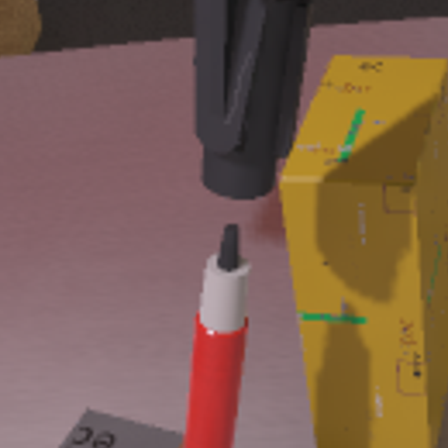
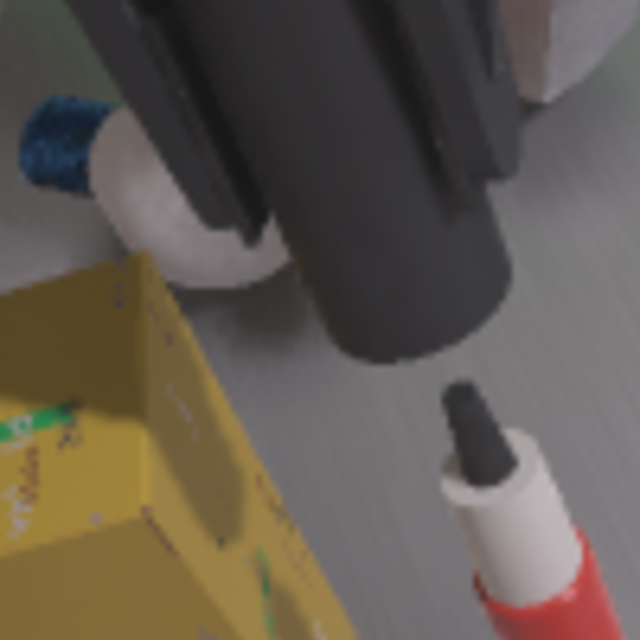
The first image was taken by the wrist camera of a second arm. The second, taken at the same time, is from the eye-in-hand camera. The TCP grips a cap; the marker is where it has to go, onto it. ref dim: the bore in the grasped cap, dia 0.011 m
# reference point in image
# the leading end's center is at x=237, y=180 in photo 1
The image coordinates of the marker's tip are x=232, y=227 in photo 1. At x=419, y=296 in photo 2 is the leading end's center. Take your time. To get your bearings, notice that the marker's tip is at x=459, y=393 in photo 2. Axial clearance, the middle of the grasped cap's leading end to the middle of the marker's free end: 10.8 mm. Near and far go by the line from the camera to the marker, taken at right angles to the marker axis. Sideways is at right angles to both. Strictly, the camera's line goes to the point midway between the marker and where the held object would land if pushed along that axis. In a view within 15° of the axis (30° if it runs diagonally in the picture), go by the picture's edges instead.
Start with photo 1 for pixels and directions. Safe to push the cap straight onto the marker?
Yes. It's lined up and straight, so slide it straight on.
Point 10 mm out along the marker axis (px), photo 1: x=237, y=184
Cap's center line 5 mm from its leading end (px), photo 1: x=240, y=158
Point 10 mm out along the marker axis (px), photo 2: x=422, y=304
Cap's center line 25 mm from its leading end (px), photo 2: x=310, y=22
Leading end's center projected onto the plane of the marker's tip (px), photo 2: x=459, y=393
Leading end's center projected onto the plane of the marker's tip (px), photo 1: x=232, y=227

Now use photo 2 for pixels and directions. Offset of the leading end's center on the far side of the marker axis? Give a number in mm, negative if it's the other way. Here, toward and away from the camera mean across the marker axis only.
0.0
